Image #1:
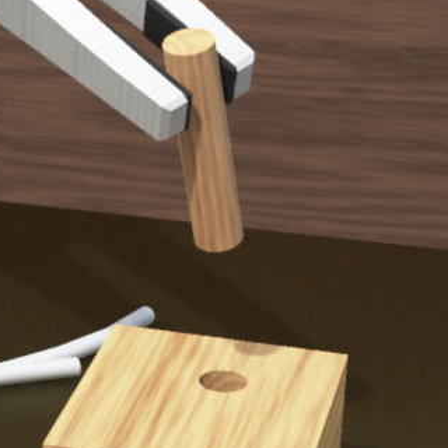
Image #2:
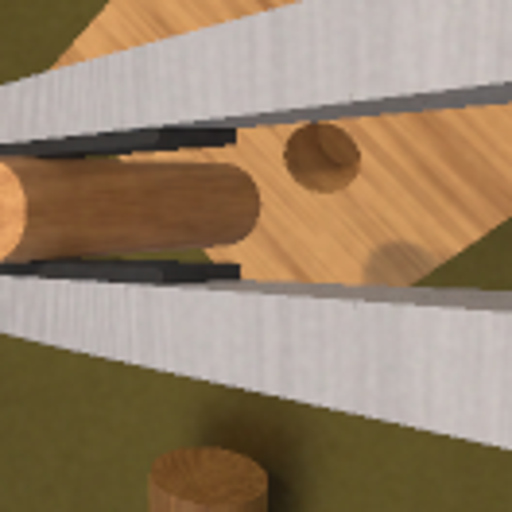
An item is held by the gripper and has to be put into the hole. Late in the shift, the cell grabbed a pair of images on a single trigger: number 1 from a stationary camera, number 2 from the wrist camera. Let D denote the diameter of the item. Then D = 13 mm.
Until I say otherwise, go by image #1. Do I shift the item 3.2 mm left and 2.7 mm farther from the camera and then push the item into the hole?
Not yet. That move goes the wrong way. Tilt the item's tail end 10 deg right and 13 deg farther from the camera, pivoting on its leading end. Move the item 3.2 mm right and 2.7 mm farther from the camera. Then slide it straight in.
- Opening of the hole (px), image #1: [223, 381]
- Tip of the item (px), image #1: [218, 237]
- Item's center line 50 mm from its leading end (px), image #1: [193, 74]
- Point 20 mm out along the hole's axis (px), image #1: [226, 315]
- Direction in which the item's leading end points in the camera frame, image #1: [0.16, 0.78, 0.60]
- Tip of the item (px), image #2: [220, 204]
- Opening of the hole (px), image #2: [321, 158]
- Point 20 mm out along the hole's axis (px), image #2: [280, 188]
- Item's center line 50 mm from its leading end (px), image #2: [28, 209]
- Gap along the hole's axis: 43.7 mm
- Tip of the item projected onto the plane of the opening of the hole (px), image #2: [319, 135]
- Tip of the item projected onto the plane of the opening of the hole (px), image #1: [211, 385]
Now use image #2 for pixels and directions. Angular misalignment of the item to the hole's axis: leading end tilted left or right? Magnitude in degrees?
Right, 7 deg
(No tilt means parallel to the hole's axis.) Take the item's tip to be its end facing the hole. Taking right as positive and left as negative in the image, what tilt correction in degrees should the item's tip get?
-7°
